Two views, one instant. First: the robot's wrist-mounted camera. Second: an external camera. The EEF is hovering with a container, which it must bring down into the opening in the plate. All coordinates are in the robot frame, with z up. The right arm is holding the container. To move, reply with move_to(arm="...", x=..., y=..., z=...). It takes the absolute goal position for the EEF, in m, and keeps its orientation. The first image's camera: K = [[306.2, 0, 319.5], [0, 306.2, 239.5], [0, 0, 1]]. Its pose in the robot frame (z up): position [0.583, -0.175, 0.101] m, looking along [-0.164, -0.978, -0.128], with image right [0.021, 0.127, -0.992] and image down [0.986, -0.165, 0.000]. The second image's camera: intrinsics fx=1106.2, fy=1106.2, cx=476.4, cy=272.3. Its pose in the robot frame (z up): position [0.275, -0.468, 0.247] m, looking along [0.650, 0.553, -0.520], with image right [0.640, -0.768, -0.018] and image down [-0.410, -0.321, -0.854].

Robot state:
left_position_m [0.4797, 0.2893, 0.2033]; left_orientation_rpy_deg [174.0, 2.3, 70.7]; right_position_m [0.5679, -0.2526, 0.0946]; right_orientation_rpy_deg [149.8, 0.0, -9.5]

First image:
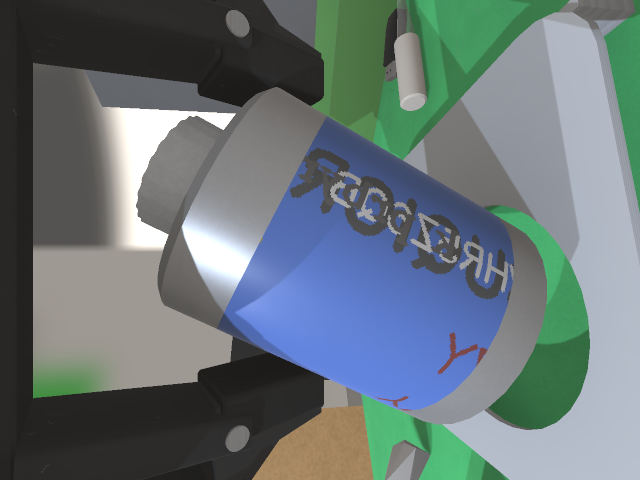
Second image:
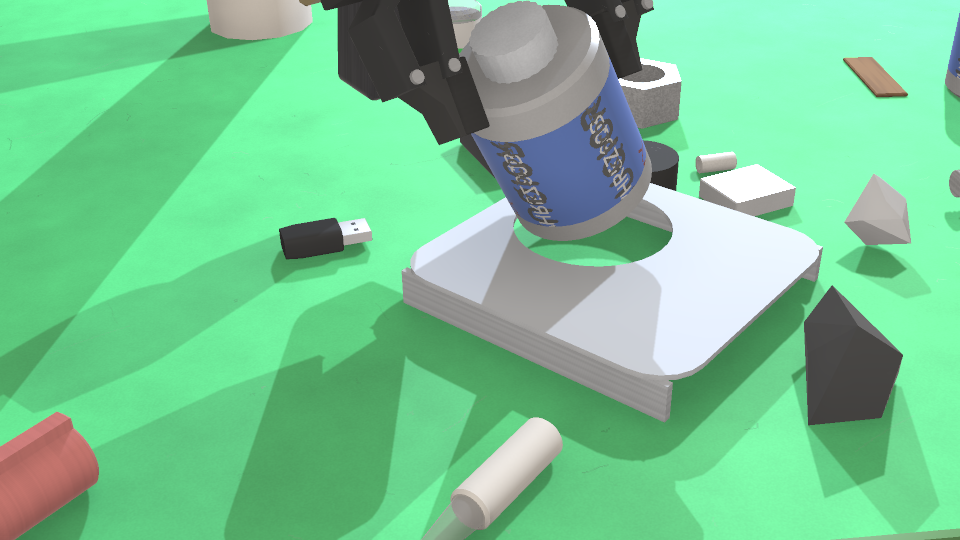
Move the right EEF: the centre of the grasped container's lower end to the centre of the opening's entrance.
move_to(arm="right", x=0.5669, y=-0.2583, z=0.0808)

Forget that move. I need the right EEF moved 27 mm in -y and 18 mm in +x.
move_to(arm="right", x=0.5859, y=-0.2796, z=0.0946)
